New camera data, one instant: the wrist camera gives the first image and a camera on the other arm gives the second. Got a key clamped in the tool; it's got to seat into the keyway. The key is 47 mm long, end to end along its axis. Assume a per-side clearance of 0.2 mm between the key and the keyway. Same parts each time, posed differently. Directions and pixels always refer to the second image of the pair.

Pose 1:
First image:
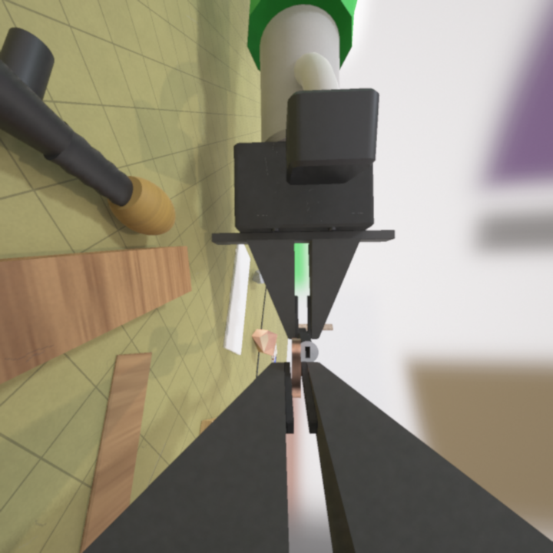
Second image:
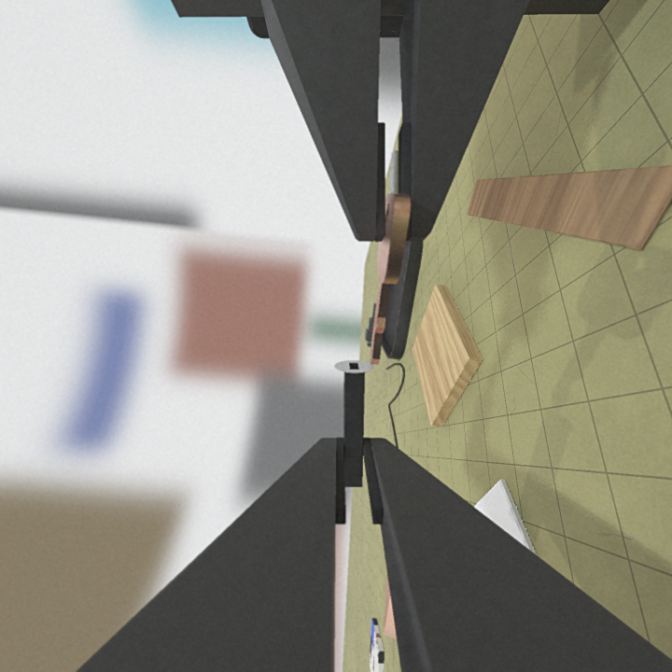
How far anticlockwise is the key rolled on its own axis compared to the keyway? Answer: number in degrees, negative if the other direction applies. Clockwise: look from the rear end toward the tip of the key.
-1.1

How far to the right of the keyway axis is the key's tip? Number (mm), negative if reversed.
6.2

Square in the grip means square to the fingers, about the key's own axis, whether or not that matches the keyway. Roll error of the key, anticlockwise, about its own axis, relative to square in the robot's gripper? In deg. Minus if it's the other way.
-1.5

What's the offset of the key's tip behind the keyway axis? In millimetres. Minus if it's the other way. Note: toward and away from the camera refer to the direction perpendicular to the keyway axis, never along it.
2.5

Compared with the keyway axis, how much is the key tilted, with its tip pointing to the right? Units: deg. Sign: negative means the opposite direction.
-4.6
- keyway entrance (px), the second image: (353, 366)
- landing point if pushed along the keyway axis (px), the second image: (374, 364)

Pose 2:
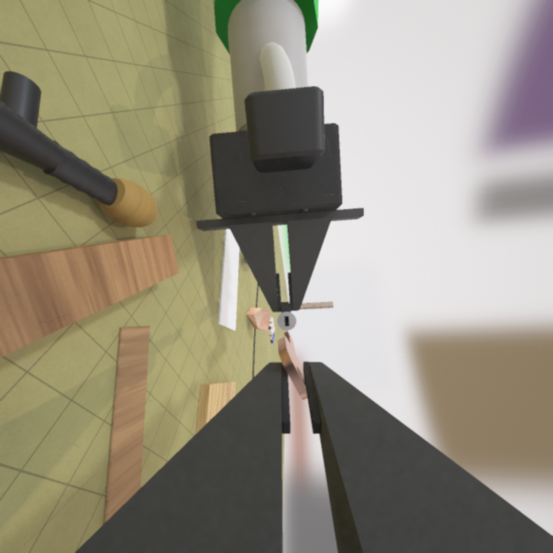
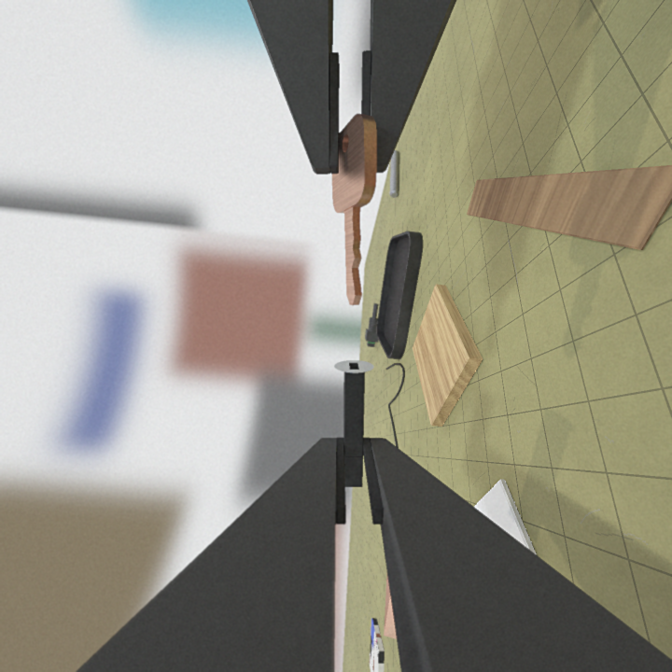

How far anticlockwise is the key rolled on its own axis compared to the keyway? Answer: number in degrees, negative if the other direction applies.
23.7

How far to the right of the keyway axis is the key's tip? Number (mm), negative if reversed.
-0.1

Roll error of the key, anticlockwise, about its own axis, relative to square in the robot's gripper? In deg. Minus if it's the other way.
26.9

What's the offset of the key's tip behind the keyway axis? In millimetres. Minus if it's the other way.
2.2

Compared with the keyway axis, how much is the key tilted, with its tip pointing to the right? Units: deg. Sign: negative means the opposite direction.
1.9
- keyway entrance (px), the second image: (353, 366)
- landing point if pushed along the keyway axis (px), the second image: (353, 363)

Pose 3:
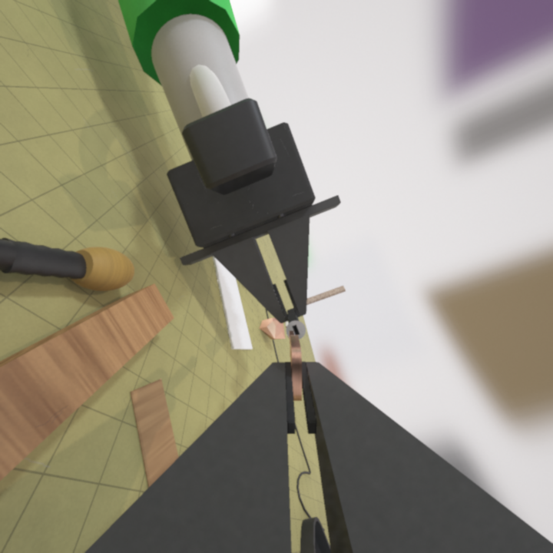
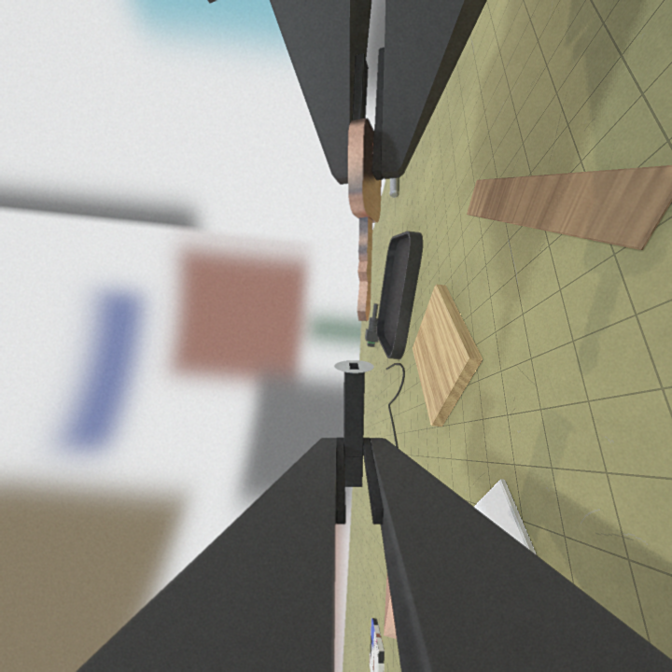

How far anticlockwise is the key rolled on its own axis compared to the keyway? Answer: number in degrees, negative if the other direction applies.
-20.2

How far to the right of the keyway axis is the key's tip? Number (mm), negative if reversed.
2.6

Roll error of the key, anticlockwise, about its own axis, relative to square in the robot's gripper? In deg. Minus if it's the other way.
0.0

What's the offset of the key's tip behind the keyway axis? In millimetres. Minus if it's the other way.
-3.5

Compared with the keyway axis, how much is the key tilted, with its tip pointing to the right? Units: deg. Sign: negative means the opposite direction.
-0.2
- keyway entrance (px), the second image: (353, 366)
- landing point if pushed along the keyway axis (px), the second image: (362, 370)

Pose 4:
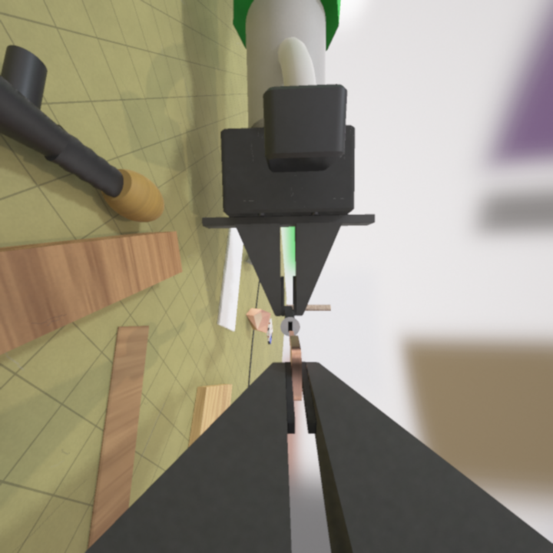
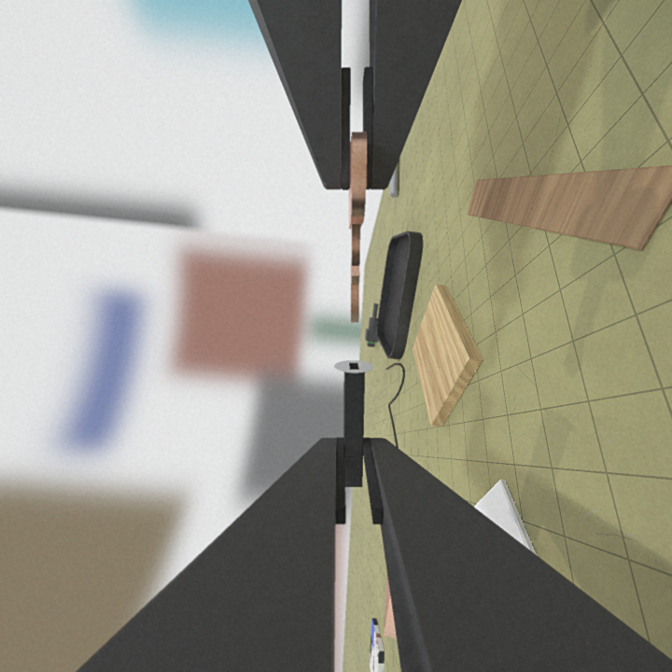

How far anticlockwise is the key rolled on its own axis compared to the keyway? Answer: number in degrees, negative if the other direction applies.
0.0

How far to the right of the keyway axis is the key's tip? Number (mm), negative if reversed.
0.0

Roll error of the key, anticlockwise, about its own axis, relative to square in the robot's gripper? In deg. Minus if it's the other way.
0.0

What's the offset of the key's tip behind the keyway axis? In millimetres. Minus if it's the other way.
0.0

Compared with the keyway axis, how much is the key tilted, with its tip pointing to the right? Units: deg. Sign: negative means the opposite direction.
0.0
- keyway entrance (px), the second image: (353, 366)
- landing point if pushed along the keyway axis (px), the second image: (353, 366)

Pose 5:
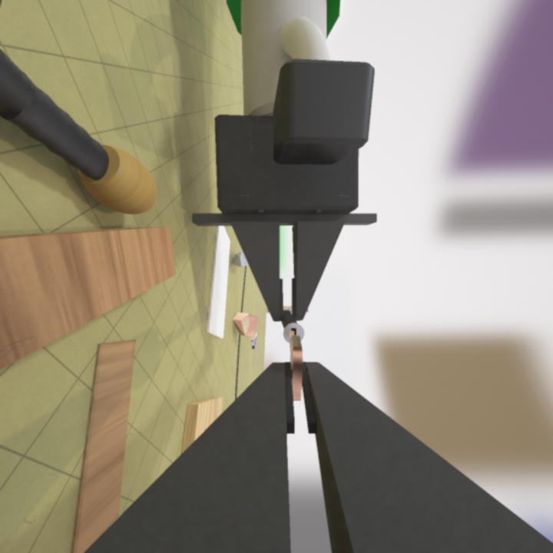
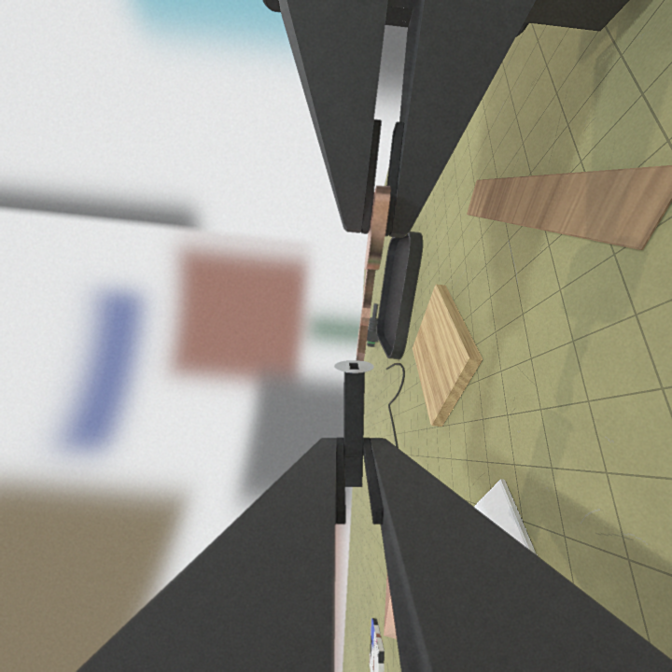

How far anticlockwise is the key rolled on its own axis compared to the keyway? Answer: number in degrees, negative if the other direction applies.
-2.8

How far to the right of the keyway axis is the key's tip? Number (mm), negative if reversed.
1.7

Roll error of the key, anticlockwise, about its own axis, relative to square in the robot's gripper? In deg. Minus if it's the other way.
-2.8

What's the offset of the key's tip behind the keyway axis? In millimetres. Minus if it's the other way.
-0.2

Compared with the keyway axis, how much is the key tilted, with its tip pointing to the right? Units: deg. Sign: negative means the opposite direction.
-5.9
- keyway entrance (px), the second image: (353, 366)
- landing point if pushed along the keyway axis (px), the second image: (359, 366)
